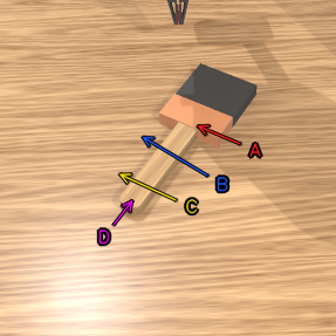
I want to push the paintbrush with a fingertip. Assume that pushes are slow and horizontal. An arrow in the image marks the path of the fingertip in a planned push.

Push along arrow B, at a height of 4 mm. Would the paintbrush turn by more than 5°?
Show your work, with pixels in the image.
The push goes from [207, 175] to [143, 137].
In the image, it goes mostly left.
The center of mass is at [192, 125].
The push's line passes below the center of mass.
Pushing left, below the center of mass, turns it clockwise.
Answer: Yes.
